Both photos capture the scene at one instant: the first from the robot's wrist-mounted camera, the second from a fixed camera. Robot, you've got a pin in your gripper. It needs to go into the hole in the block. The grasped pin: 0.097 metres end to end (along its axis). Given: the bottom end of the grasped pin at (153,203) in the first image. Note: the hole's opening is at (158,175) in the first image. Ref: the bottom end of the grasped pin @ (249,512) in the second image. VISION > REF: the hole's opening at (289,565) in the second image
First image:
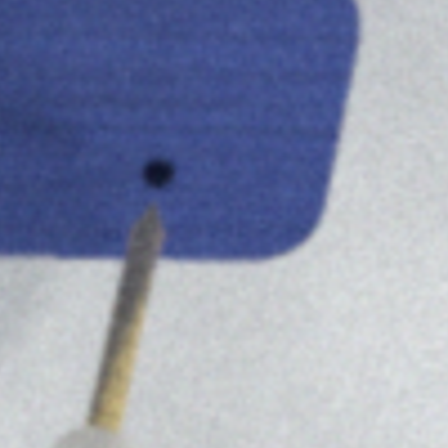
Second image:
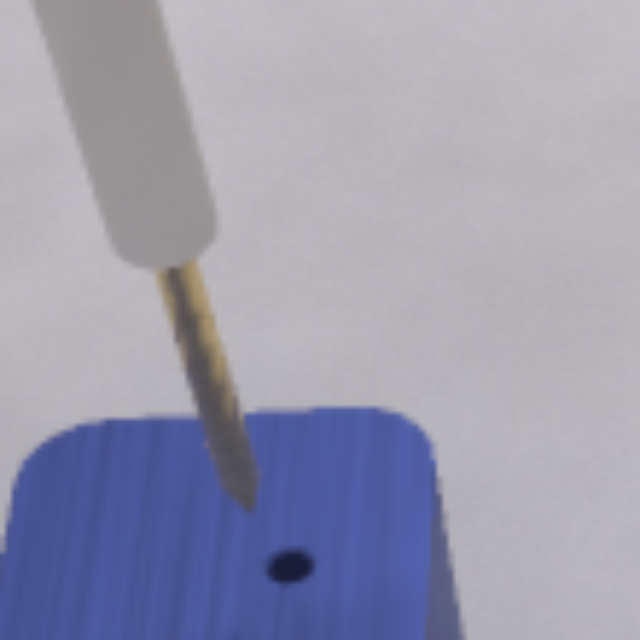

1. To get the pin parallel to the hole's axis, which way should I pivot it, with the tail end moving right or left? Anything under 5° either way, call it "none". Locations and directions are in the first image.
Right
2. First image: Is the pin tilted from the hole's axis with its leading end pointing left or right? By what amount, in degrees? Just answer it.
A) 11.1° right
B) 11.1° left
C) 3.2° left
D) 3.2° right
A
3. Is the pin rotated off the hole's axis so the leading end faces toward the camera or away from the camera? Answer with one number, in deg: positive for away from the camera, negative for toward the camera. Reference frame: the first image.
1.8
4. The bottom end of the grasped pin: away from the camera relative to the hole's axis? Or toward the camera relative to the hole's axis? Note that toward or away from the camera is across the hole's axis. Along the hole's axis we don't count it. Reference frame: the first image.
Toward
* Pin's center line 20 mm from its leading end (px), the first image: (125,328)
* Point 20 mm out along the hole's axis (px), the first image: (170,296)
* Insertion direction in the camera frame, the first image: [0.00, -0.75, 0.66]
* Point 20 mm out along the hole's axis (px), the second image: (252,392)
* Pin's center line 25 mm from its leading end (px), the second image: (195,331)
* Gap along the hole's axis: 7.7 mm
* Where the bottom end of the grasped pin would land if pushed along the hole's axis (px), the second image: (264,576)
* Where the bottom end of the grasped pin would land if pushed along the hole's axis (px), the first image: (149,159)
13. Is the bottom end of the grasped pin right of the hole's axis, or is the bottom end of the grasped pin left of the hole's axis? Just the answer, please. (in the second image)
Left
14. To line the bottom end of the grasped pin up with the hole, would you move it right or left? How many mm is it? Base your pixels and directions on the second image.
Right, 2.3 mm
